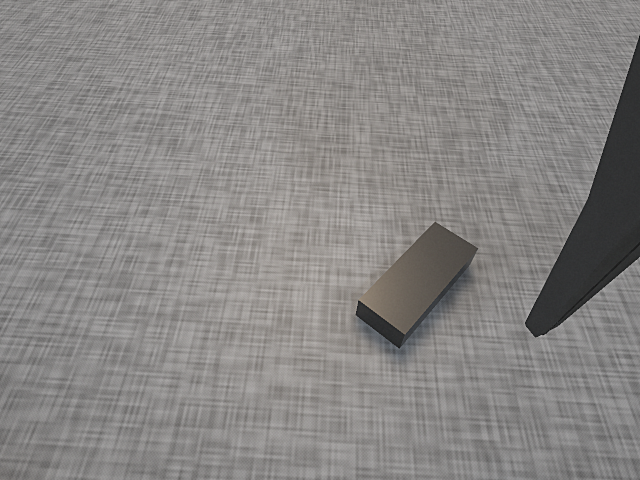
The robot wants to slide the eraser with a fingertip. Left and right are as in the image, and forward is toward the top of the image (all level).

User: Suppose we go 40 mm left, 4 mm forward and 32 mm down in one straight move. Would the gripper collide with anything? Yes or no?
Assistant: No
